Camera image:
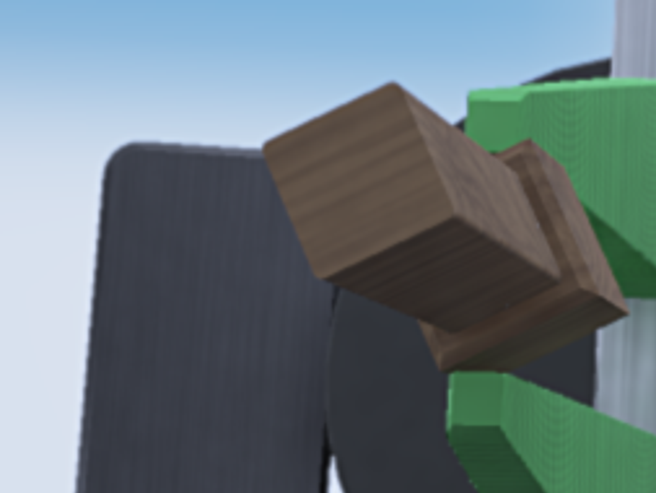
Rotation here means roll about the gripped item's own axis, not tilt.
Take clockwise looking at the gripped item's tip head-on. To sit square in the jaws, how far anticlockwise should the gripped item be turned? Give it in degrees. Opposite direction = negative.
-27
